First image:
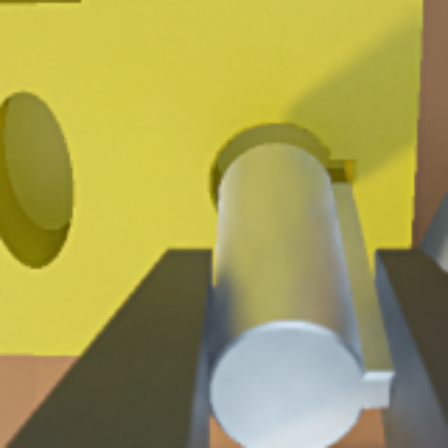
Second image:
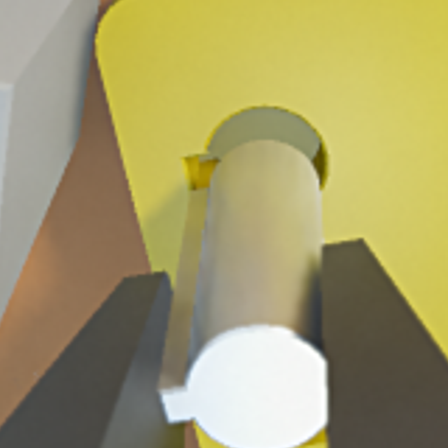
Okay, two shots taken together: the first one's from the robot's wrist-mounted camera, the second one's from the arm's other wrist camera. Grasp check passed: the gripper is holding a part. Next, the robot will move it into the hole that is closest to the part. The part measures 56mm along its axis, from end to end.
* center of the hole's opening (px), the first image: (273,183)
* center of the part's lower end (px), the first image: (276,195)
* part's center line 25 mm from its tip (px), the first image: (280,267)
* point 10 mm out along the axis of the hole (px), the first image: (275,207)
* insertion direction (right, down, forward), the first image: [0.00, -0.33, 0.94]
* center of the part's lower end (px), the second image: (264,190)
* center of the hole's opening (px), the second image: (265,166)
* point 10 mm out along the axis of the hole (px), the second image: (264,191)
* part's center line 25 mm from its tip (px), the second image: (263,264)
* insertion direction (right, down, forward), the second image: [-0.03, -0.46, 0.89]
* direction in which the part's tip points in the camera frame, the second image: [-0.03, -0.46, 0.89]
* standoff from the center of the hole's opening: 0.0075 m
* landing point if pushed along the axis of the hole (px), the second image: (265,171)
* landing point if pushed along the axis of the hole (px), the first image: (274,177)
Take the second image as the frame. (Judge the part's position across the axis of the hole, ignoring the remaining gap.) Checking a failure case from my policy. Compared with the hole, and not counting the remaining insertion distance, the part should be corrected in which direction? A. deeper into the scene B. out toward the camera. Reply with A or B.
B
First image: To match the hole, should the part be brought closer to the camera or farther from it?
Farther
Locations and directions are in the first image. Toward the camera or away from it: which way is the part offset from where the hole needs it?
Toward
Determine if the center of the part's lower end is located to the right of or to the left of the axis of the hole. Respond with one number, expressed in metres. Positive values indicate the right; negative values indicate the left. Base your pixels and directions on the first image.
0.0002
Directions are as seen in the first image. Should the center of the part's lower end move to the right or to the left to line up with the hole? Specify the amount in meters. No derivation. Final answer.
left, 0.0002 m
